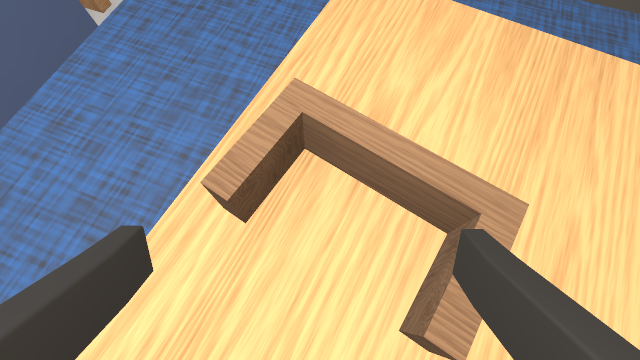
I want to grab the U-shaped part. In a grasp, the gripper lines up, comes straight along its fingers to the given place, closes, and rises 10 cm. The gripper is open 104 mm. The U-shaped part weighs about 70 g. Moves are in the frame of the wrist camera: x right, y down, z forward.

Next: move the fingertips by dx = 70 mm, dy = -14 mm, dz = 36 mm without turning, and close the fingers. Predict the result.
It's held firmly, and lifts cleanly.

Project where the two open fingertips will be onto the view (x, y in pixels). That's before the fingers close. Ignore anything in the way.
(347, 200) and (574, 203)

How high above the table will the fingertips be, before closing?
22 mm

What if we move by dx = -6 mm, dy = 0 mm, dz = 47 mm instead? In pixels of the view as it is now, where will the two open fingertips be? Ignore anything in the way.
(190, 227) and (401, 229)

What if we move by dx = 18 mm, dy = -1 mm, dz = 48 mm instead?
(240, 225) and (448, 227)
